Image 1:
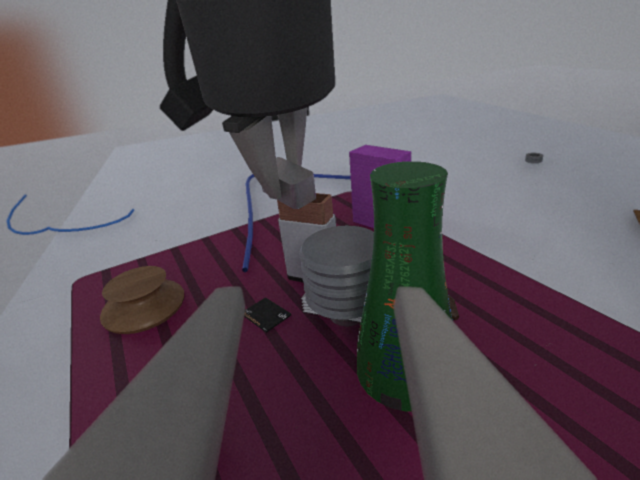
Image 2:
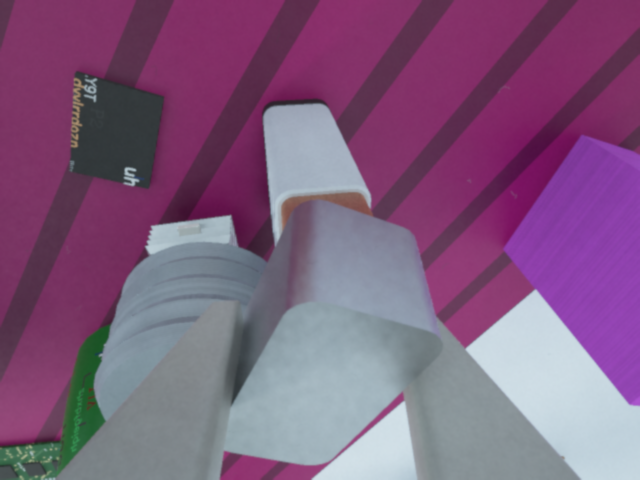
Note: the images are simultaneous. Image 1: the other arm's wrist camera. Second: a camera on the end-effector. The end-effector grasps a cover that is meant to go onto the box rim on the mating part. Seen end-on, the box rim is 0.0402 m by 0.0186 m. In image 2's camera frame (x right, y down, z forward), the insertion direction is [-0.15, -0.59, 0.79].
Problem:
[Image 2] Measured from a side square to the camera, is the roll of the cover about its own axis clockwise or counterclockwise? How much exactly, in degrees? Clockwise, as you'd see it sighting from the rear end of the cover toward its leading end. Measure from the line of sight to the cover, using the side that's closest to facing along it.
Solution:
Clockwise, 22°
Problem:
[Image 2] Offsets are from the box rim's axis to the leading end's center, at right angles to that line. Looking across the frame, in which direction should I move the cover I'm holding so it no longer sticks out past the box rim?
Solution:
To the right.
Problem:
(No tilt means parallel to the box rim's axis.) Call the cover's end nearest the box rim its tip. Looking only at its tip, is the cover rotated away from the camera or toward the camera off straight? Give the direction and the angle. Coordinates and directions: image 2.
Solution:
Toward the camera, 3°
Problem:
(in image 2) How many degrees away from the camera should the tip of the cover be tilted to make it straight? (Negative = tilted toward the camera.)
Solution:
3°
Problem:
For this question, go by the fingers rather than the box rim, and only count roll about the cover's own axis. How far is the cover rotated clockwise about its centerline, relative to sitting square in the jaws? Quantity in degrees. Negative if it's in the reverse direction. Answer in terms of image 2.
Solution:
+23
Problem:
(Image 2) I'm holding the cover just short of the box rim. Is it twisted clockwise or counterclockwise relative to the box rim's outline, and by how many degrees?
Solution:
Clockwise, 23 degrees.
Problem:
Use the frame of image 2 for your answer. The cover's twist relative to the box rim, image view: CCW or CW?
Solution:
CW
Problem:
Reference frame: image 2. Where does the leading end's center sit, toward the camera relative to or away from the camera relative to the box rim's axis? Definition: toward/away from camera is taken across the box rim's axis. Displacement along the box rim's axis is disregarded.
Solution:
Toward
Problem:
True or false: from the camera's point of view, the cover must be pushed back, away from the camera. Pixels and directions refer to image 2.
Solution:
True
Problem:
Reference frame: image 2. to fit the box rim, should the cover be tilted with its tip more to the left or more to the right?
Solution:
left
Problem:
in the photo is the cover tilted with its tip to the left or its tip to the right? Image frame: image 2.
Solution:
right
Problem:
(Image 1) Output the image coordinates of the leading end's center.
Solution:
(288, 194)
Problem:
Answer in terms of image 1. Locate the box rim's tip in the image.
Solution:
(303, 197)
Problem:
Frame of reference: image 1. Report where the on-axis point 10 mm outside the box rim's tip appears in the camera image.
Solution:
(302, 184)
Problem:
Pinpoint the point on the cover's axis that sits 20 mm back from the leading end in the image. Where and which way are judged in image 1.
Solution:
(285, 170)
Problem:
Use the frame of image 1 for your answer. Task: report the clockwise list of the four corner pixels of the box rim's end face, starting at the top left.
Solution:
(275, 199), (286, 190), (332, 194), (322, 204)
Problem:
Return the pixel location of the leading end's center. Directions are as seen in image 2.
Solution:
(313, 298)
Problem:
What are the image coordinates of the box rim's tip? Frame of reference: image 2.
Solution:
(336, 318)
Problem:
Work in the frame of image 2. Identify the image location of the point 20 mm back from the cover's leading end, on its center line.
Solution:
(312, 397)
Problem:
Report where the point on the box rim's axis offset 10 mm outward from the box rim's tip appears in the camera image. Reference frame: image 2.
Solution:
(345, 356)
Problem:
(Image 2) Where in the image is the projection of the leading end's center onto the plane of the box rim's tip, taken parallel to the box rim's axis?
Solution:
(310, 285)
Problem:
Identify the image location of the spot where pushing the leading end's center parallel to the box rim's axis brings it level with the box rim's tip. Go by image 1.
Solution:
(289, 198)
